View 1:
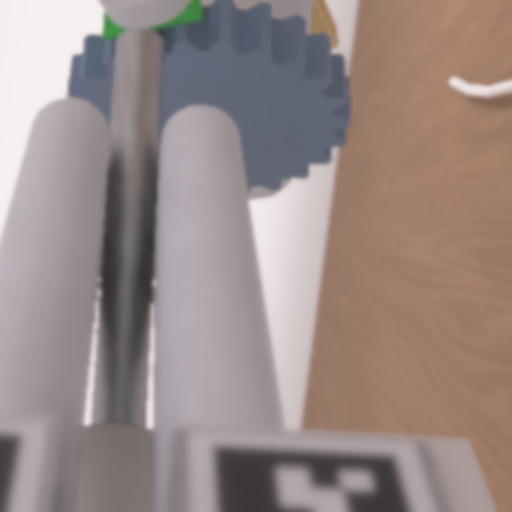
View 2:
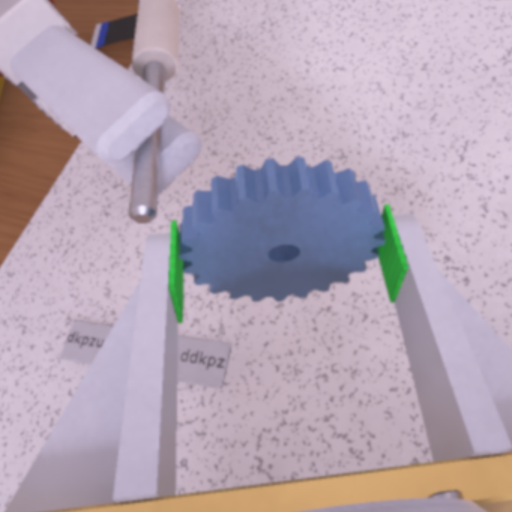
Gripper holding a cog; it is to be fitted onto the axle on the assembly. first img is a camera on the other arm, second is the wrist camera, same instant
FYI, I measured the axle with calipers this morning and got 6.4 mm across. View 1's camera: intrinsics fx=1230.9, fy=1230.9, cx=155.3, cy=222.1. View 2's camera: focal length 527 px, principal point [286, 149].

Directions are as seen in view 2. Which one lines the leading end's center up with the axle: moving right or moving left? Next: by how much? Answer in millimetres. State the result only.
31.0 mm left
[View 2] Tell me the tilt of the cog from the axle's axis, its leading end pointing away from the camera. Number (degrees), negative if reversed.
0
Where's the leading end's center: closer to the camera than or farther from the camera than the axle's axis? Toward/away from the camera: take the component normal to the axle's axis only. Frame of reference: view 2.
Closer
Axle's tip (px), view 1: [141, 36]
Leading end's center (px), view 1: [206, 127]
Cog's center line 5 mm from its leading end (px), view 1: [207, 100]
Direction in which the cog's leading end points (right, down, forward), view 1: [-0.04, 0.88, -0.48]
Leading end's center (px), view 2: [280, 222]
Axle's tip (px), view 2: [142, 219]
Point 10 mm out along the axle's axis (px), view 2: [139, 256]
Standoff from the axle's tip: 5.3 mm
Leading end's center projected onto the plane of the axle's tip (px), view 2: [277, 203]
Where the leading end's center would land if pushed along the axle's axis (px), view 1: [205, 156]
